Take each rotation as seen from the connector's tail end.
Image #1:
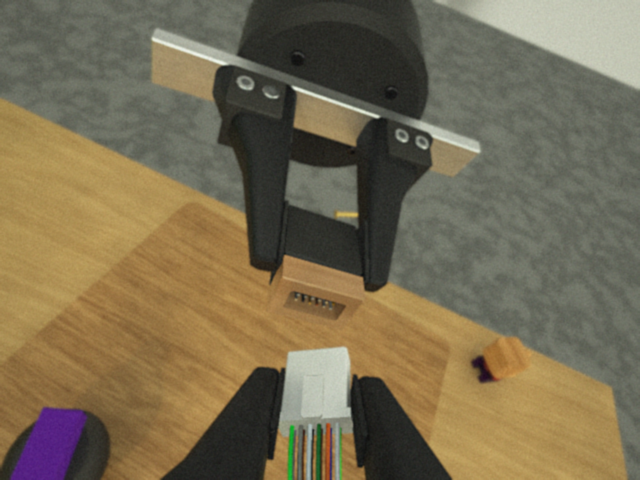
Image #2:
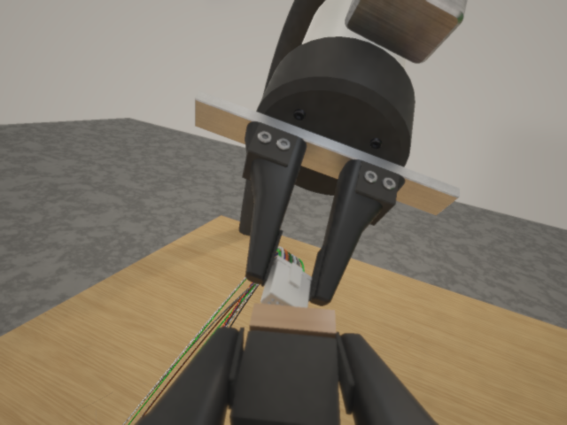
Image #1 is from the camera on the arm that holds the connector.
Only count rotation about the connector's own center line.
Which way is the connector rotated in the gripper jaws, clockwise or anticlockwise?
anticlockwise
